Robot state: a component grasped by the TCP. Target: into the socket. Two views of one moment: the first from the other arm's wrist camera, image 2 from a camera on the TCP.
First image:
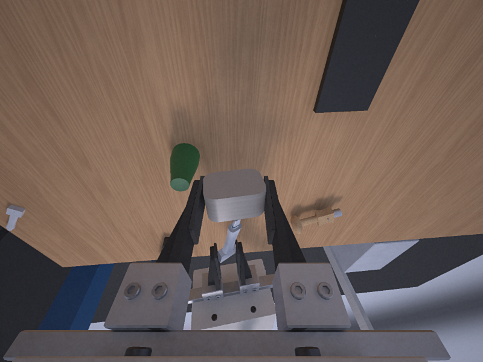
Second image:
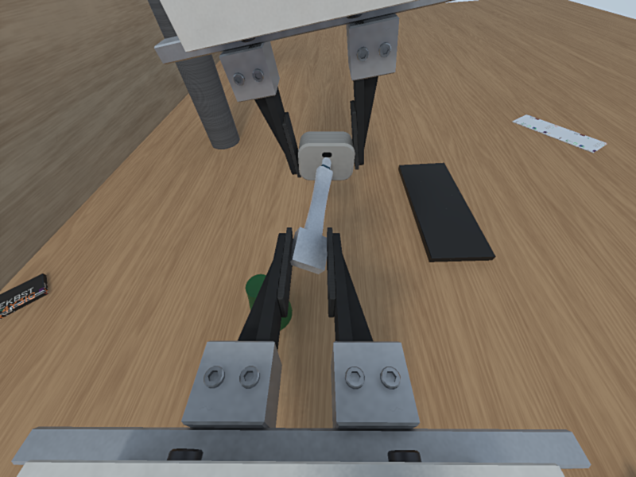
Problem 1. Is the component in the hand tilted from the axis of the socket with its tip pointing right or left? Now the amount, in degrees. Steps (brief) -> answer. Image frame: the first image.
Tip at [237, 219]
50 mm back along its center line: [227, 251]
If it were straight, that would be at [239, 267]
The difference has a component of 12.4 px left
At about 1.39 px/mm, that's 12.4 / 1.39 = 8.9 mm
Its back end leans asin(8.9 / 50) = 10° that way, so its tip points right
Final answer: right, 10°
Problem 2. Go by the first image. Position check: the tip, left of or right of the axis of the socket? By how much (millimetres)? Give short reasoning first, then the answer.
Tip at [237, 219], socket at [236, 212]
Gap along the axis ≈ 4.8 mm
Pushed straight in, it lands at [237, 213]
Its miss has a component of 0.2 px right
Scale that way ≈ 1.93 px/mm
Offset = 0.2 / 1.93 = 0.1 mm
Final answer: right, 0.1 mm
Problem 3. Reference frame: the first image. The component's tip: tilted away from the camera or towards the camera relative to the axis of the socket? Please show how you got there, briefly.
Tip at [237, 219]
50 mm back along its center line: [227, 251]
If it were straight, that would be at [239, 267]
The difference has a component of 15.5 px away from the camera
At about 1.31 px/mm, that's 15.5 / 1.31 = 11.8 mm
Its back end leans asin(11.8 / 50) = 14° that way, so its tip points towards the camera
Final answer: towards
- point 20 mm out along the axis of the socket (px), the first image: [238, 236]
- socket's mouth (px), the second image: [326, 154]
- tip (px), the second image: [327, 158]
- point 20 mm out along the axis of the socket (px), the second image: [327, 175]
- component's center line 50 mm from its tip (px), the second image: [310, 245]
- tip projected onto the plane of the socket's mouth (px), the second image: [327, 154]
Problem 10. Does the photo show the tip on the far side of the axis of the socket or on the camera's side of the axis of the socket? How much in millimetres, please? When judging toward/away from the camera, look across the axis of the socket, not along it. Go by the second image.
camera's side, 0.2 mm
